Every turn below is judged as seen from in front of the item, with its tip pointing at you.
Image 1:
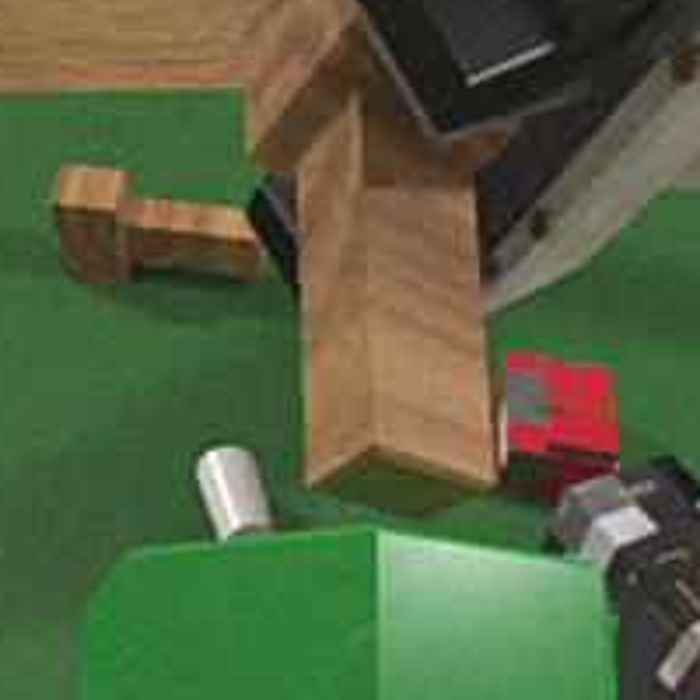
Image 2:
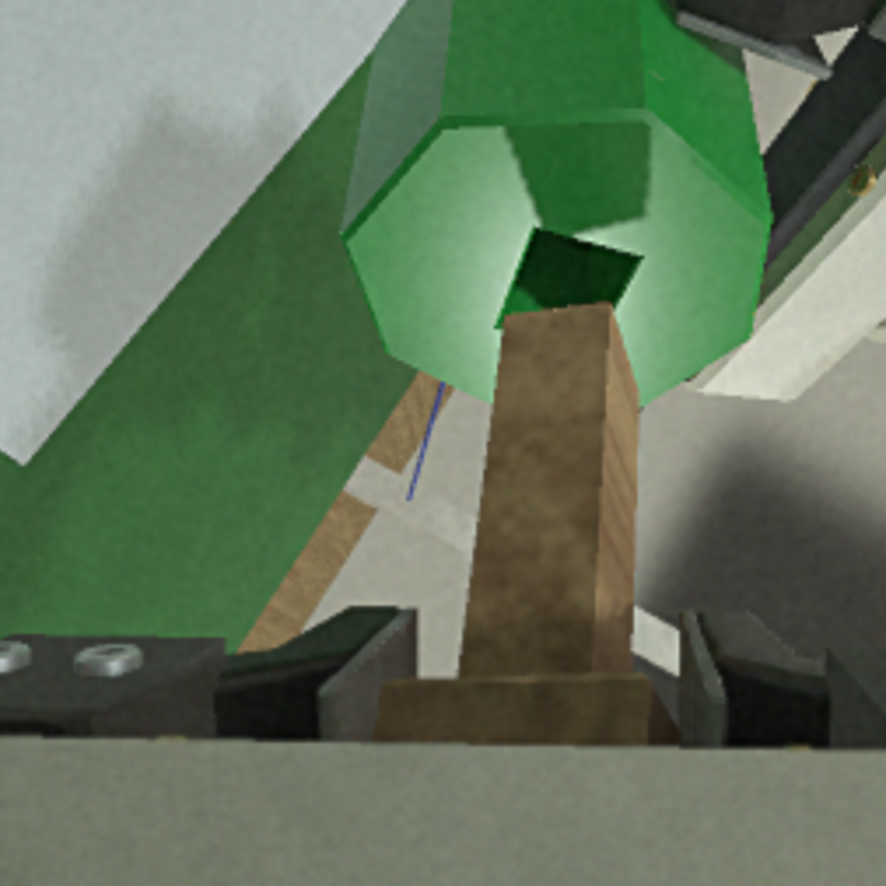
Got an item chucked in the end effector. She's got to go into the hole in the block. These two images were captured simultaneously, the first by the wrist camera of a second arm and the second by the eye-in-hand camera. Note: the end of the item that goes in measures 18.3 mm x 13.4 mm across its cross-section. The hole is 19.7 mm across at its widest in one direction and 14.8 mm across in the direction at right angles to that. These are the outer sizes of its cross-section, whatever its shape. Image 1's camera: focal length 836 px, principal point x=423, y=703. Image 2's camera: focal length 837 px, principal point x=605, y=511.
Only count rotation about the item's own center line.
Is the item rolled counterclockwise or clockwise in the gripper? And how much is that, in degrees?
clockwise, 13°
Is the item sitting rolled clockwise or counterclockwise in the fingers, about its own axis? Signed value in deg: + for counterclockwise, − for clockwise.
-13
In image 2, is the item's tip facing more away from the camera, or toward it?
away
